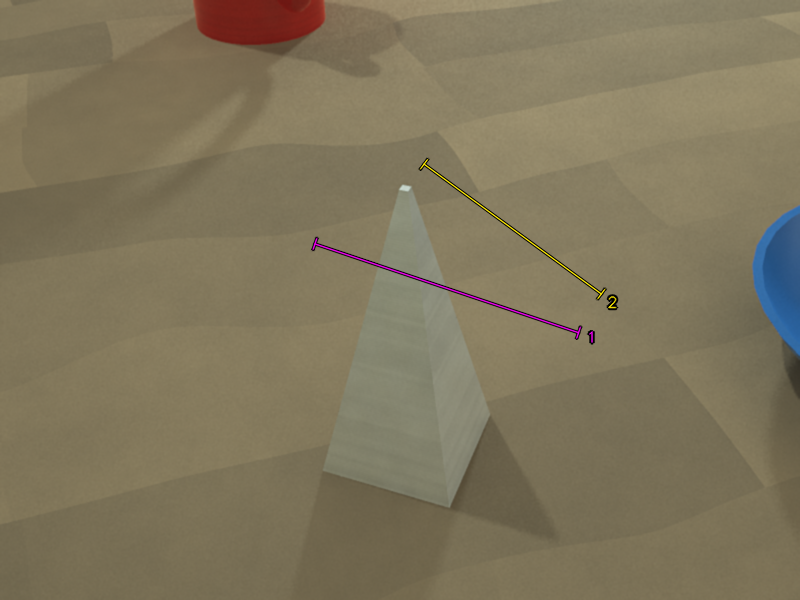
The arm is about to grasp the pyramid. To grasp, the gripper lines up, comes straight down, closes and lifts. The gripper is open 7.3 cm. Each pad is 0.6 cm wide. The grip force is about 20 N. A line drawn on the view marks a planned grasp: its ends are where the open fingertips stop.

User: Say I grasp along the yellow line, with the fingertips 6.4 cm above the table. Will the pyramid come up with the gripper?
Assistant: No
